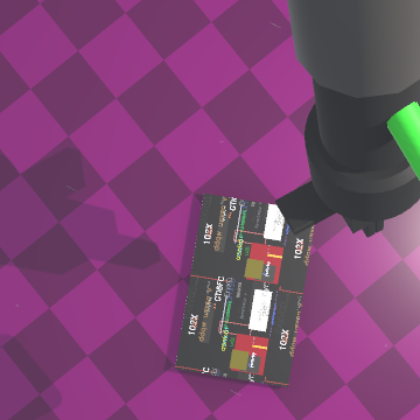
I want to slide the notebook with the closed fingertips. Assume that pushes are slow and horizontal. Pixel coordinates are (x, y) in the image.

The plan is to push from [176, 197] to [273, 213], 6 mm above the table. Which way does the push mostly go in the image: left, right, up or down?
right

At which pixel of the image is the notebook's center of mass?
[245, 289]

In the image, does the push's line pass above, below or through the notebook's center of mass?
Above it

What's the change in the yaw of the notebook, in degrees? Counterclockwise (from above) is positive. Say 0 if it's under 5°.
-32
